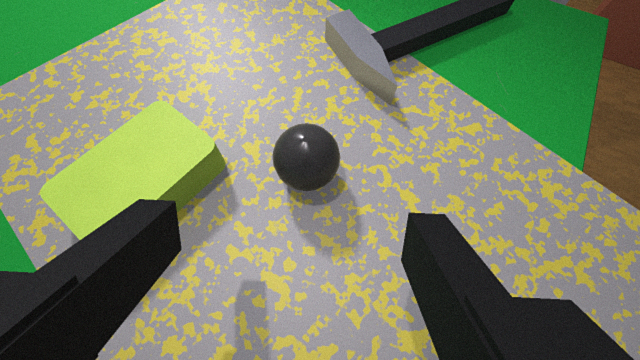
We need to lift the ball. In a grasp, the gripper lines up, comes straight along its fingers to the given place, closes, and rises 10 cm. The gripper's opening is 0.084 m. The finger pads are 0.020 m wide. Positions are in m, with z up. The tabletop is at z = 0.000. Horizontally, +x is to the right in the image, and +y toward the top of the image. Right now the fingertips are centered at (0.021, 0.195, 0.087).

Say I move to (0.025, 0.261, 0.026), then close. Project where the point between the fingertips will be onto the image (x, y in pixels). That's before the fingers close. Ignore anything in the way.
(307, 155)

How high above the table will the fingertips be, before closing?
0.026 m

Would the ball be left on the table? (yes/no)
no

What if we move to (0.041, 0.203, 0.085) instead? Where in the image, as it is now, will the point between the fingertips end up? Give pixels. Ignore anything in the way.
(342, 211)

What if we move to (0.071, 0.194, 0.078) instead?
(416, 239)
